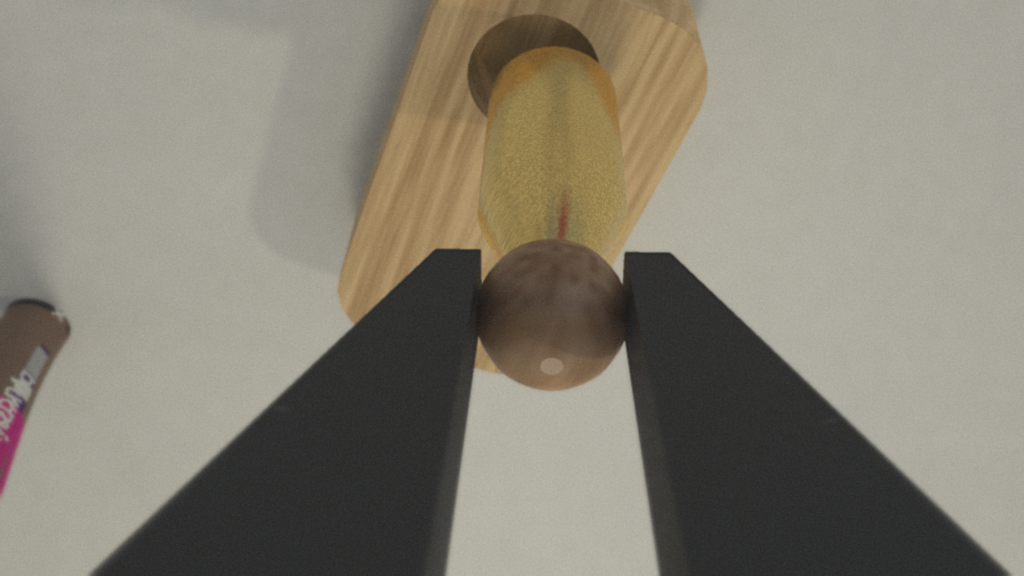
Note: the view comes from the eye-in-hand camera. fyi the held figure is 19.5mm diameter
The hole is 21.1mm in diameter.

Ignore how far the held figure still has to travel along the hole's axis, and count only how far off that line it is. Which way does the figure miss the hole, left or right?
right
